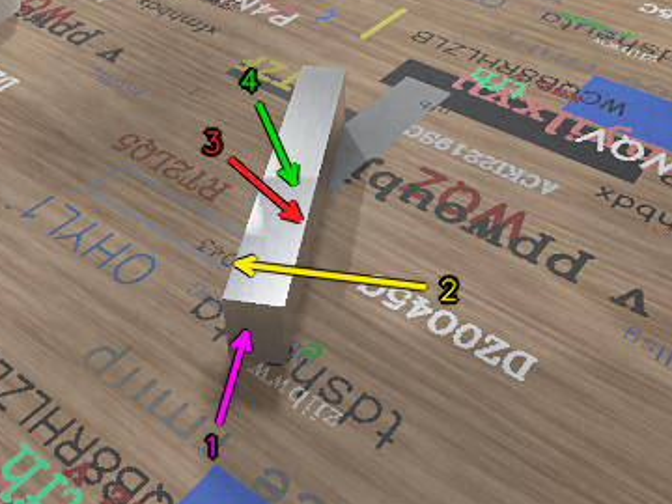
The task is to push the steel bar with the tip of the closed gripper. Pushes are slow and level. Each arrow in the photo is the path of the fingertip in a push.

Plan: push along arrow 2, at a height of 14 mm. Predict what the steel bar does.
It slides, and turns clockwise by about 25° (seen from above).
